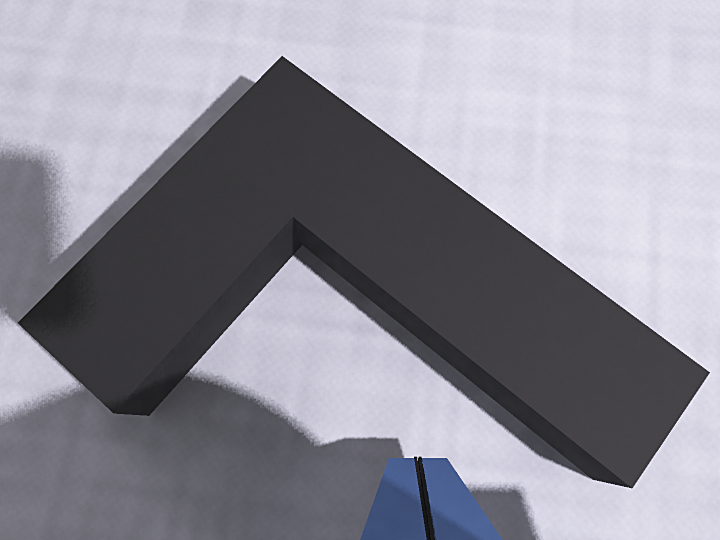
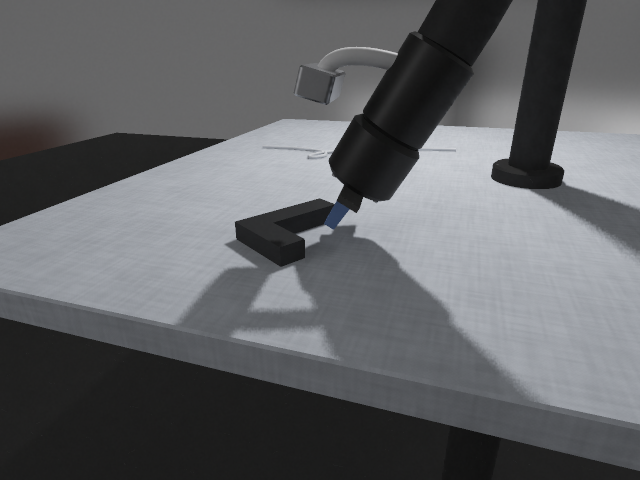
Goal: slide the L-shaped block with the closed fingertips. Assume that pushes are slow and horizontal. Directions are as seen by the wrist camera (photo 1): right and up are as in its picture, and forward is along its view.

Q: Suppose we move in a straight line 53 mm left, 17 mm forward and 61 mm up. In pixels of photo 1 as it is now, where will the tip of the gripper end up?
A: [166, 174]

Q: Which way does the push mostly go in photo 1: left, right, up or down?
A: up

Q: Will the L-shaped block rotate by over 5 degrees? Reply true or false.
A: true
